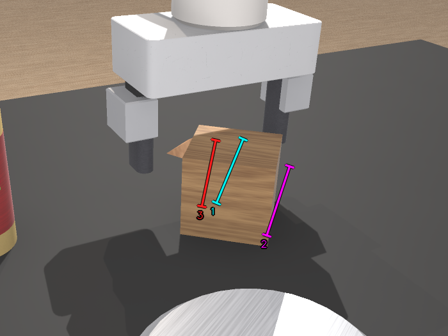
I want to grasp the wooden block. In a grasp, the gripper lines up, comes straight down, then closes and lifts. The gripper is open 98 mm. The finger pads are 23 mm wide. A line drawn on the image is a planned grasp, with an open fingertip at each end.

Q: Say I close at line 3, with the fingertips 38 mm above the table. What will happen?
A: It's held firmly, and lifts cleanly.
